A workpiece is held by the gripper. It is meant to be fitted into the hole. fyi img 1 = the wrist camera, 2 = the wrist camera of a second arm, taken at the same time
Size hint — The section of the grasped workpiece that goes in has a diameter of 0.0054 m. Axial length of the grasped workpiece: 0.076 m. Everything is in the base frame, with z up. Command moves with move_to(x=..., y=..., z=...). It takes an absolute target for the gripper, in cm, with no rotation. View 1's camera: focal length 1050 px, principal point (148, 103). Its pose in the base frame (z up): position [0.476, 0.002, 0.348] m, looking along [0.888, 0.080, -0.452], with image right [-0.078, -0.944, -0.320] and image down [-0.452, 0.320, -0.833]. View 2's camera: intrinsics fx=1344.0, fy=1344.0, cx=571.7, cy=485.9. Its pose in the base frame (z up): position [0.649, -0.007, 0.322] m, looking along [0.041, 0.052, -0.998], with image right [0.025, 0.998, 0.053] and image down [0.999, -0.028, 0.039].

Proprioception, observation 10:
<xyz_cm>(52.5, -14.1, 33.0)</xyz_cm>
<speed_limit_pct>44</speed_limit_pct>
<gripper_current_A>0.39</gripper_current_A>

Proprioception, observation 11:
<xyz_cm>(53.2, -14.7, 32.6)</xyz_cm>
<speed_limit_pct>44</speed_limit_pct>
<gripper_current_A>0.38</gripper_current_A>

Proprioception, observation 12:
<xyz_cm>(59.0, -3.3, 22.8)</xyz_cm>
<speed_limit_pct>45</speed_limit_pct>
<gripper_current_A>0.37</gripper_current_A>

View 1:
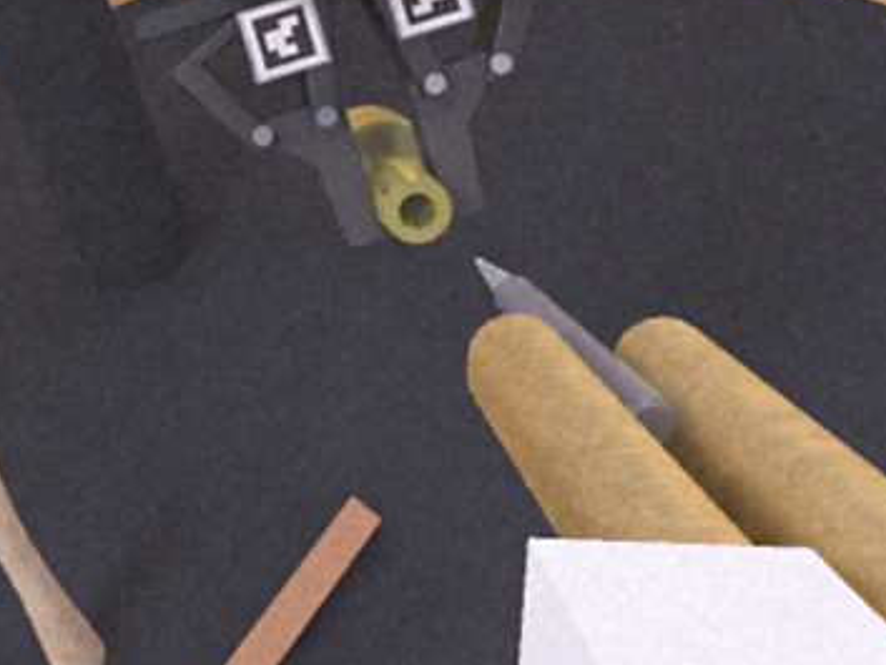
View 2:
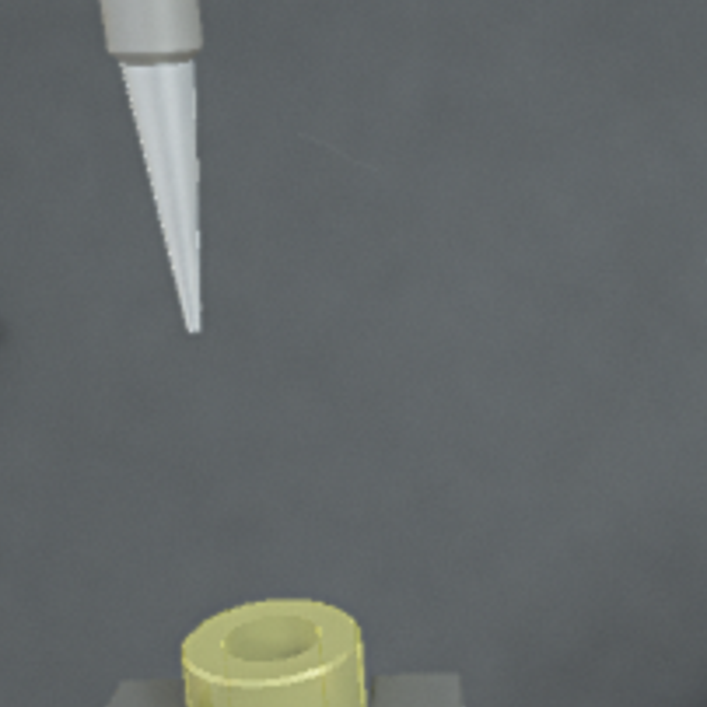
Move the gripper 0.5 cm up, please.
move_to(x=59.0, y=-3.3, z=23.3)
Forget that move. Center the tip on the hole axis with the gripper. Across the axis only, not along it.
move_to(x=59.2, y=-2.8, z=23.3)
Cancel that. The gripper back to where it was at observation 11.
move_to(x=53.2, y=-14.7, z=32.6)
